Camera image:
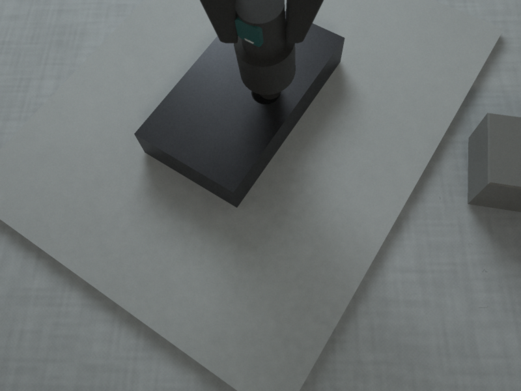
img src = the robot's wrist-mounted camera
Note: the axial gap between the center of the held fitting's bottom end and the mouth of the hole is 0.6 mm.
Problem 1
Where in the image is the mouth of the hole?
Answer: (265, 92)

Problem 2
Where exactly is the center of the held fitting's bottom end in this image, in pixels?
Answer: (270, 89)

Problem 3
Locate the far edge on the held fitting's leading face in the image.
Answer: (269, 79)

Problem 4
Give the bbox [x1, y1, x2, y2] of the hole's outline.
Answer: [252, 81, 279, 103]

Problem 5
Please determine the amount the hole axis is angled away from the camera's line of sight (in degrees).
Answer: 36

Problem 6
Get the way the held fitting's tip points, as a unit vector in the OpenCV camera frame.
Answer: [0.09, 0.31, 0.95]

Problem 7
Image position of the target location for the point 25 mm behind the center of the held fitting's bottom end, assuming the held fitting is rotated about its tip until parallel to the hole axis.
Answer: (268, 47)

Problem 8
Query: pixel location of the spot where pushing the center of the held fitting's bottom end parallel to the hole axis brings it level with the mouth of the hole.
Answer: (270, 90)

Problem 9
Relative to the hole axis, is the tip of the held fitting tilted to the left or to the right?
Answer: right

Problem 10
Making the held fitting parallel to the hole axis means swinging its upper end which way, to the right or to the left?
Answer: right

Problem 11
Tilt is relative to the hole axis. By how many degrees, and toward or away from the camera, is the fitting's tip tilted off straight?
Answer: 5 degrees, away from the camera.

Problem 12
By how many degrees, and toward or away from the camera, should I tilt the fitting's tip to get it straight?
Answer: 5 degrees, toward the camera.

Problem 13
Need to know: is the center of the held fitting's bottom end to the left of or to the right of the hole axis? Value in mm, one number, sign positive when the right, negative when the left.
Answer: 1.7
